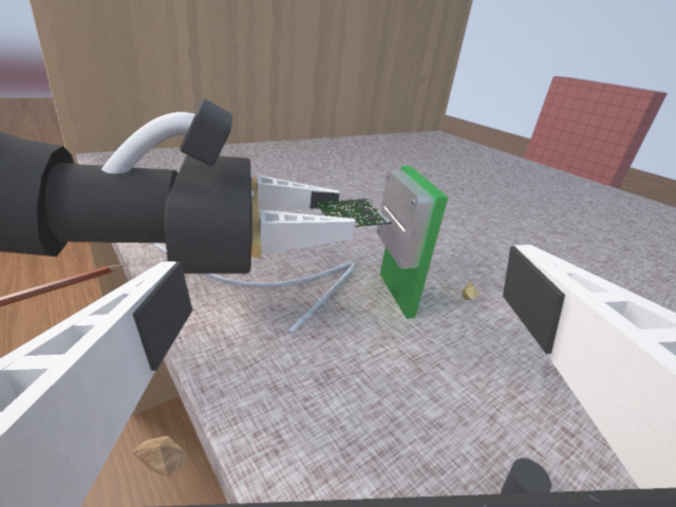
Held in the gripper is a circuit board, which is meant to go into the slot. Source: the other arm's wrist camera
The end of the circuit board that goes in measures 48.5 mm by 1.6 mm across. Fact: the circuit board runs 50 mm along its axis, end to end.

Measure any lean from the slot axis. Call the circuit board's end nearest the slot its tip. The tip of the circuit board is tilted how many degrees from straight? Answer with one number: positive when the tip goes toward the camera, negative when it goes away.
-3°
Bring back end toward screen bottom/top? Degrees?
Toward screen top, 4°
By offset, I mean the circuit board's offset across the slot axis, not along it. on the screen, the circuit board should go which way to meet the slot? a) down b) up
a
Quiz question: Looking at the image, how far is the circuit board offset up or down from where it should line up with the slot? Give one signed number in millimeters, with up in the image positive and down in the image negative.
+5.1 mm
